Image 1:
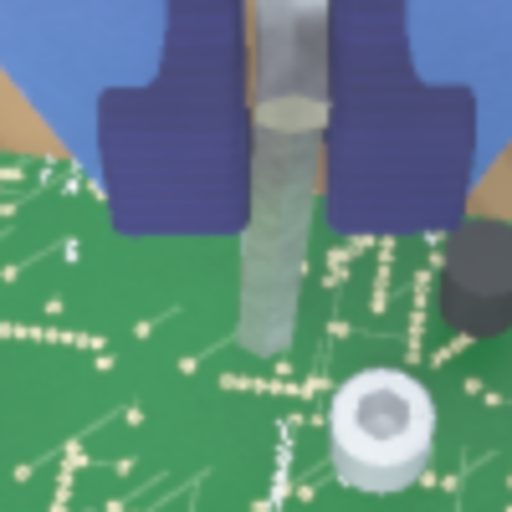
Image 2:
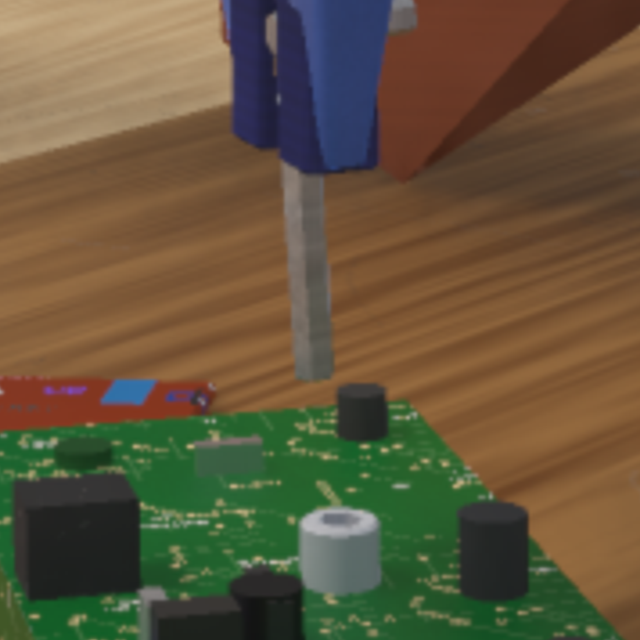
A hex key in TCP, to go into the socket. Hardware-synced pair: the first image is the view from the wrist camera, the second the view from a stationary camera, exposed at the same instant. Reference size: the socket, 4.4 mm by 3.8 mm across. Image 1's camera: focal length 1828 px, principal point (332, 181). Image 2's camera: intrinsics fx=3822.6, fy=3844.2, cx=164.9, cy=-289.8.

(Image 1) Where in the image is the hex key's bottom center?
(264, 330)

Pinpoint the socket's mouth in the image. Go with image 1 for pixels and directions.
(382, 414)

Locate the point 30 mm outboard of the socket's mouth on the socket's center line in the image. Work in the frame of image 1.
(403, 209)

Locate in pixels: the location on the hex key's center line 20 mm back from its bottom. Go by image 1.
(278, 200)

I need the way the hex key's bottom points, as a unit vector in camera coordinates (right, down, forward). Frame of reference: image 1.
[-0.07, 0.45, 0.89]

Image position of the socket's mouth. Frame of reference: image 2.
(339, 519)

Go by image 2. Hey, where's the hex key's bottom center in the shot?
(315, 375)

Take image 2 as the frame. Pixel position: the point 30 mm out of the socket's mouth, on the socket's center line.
(334, 206)

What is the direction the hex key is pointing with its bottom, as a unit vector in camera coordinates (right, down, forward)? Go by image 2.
[0.07, 0.98, 0.18]

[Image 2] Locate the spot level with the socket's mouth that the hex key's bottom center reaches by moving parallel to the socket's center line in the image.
(317, 492)

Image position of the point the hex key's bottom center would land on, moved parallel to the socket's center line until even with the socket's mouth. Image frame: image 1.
(266, 400)

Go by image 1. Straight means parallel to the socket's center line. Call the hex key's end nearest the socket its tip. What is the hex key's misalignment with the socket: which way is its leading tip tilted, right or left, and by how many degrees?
Left, 3 degrees

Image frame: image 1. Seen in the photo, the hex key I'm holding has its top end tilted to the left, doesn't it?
No

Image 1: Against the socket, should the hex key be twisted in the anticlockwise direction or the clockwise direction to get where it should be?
clockwise

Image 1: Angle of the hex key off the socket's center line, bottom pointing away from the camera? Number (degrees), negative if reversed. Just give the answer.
4

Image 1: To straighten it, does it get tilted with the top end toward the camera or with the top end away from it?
Top away

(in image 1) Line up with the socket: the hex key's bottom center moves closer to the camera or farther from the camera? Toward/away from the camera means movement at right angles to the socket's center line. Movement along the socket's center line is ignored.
closer

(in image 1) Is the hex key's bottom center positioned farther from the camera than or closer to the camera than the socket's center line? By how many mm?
0.8 mm farther

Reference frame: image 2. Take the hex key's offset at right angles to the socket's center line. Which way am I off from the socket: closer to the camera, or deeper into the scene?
Deeper into the scene.

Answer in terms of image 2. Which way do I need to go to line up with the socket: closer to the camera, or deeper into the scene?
Closer to the camera.
